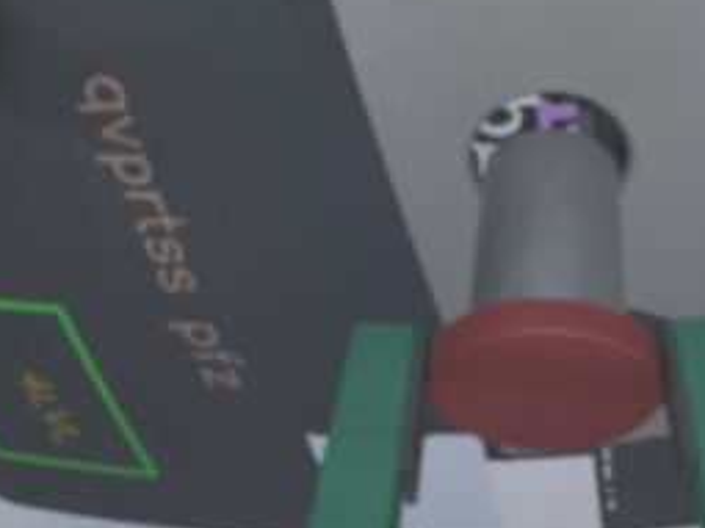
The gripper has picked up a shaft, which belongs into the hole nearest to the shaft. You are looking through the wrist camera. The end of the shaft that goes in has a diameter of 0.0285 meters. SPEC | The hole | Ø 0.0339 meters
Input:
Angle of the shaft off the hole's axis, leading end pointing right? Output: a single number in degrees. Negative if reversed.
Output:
+2
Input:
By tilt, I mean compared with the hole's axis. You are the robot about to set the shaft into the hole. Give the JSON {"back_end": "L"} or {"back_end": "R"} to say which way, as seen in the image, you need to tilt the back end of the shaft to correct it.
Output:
{"back_end": "R"}
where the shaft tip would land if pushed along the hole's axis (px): [550, 168]
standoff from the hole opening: 2 mm
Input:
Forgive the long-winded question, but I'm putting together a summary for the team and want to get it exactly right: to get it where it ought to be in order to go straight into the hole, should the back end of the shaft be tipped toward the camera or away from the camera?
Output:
Toward
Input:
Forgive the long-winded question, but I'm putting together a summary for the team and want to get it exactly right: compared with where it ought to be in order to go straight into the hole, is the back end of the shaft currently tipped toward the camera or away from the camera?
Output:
Away
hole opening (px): [550, 163]
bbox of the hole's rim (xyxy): [471, 96, 629, 224]
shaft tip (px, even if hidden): [550, 173]
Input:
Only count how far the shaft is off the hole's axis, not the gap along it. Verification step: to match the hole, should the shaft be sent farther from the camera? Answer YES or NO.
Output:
NO
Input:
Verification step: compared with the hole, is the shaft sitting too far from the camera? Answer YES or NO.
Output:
YES
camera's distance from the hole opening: 19.5 cm
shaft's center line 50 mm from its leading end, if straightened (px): [554, 345]
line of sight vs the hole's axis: 35°
